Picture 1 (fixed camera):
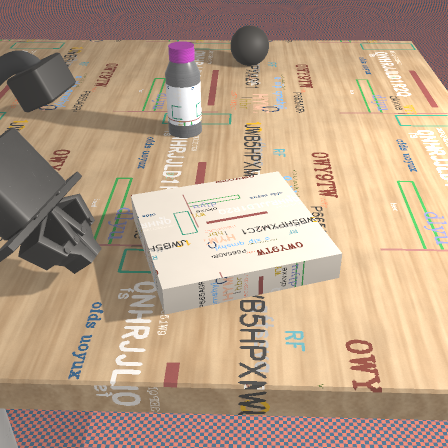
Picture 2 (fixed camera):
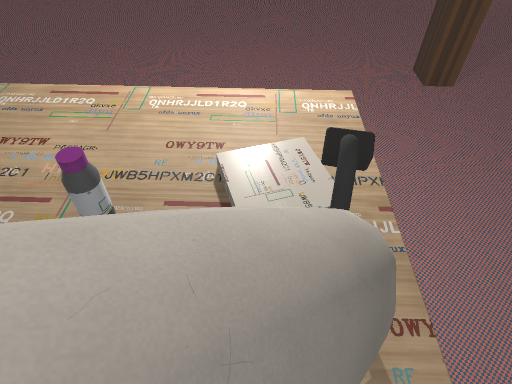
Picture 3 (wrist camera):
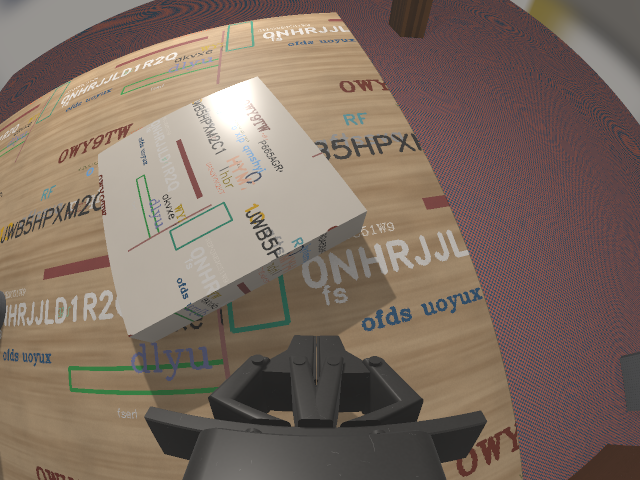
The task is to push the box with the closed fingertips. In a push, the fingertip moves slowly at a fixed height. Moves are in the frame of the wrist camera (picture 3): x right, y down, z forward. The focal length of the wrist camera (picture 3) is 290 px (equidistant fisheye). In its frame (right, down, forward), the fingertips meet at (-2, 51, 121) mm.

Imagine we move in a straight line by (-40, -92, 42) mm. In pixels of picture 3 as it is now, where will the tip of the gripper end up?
(248, 169)

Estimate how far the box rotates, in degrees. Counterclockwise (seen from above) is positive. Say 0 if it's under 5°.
20

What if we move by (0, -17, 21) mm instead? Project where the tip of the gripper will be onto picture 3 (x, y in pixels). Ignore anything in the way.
(316, 308)

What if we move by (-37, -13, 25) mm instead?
(246, 312)
